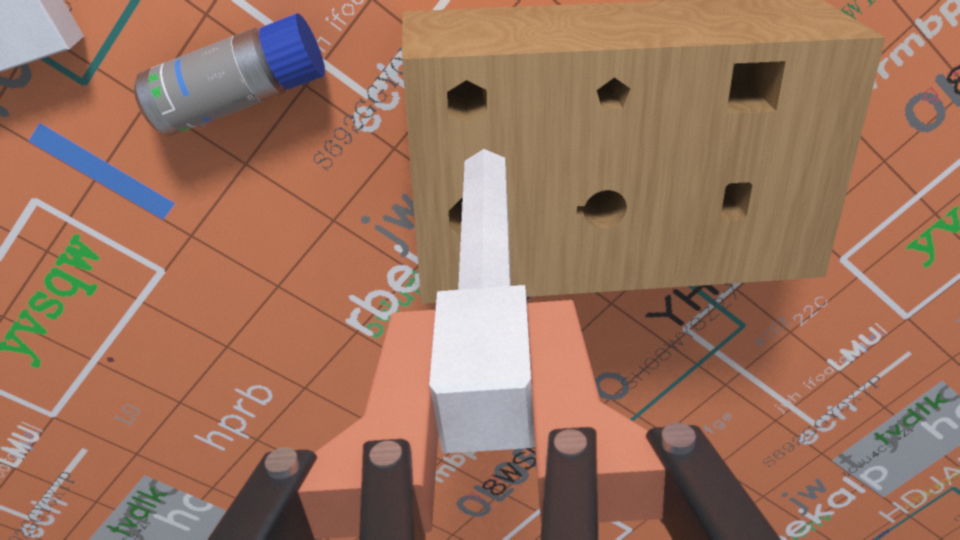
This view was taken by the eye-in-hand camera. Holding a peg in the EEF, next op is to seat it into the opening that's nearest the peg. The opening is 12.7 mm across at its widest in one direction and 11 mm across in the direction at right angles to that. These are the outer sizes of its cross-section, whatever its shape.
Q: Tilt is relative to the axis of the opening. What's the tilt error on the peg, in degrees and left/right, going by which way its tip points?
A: 5° right
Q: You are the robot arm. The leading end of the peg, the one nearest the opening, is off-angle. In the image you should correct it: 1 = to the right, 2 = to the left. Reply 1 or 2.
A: 2
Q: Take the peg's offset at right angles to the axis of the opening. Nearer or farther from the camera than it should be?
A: farther
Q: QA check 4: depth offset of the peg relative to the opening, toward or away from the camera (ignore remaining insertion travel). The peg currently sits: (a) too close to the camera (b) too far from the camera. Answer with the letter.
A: b
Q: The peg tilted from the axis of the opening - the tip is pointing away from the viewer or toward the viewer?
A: toward
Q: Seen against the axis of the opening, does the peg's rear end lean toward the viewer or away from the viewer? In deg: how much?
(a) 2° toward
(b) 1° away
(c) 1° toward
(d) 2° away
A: d
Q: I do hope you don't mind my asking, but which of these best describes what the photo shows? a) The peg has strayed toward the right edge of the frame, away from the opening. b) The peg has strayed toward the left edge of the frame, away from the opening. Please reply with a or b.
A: a
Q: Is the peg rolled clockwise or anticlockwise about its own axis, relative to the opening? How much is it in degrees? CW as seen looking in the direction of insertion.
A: anticlockwise, 4°
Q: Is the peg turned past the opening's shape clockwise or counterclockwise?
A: counterclockwise
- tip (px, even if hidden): [485, 168]
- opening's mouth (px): [467, 101]
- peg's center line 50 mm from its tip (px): [485, 290]
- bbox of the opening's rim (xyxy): [447, 81, 487, 122]
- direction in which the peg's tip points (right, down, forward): [0.00, -0.58, 0.81]
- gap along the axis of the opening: 30.7 mm
